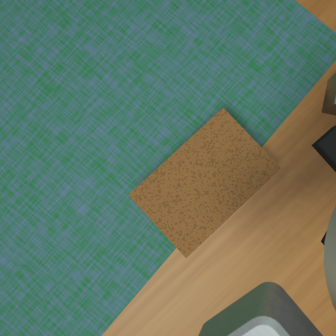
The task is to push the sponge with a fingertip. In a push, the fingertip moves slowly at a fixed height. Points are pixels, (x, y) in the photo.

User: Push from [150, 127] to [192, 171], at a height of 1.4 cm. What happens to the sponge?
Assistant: It slides along with almost no turn.
